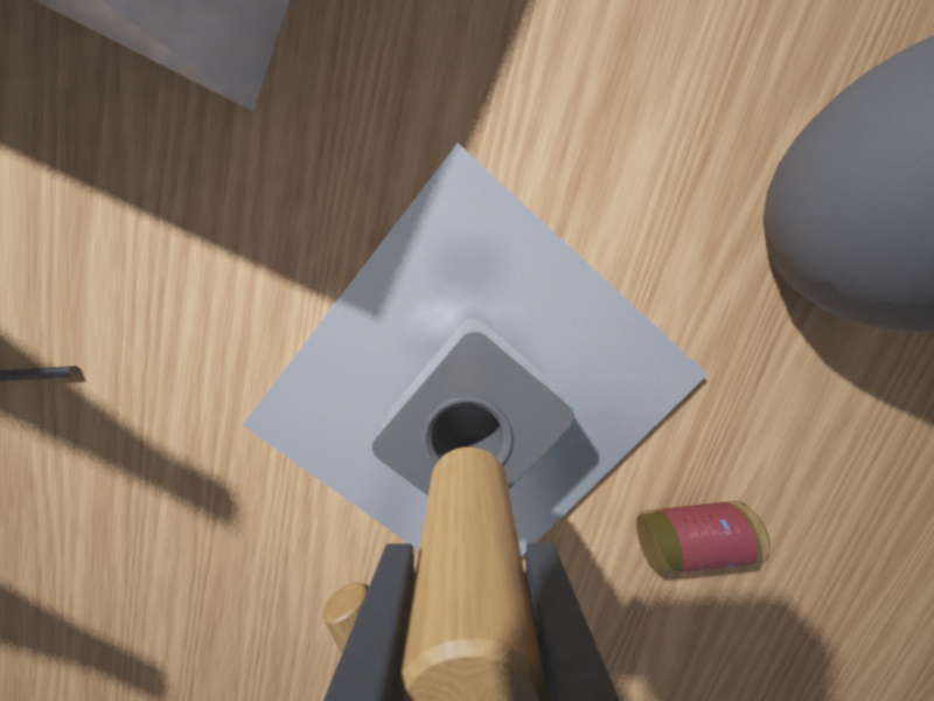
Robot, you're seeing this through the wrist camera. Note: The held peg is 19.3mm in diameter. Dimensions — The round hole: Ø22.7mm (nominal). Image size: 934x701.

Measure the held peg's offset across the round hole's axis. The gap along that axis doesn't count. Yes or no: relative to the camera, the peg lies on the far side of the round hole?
Yes

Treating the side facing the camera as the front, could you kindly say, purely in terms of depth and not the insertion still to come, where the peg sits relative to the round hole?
Behind it
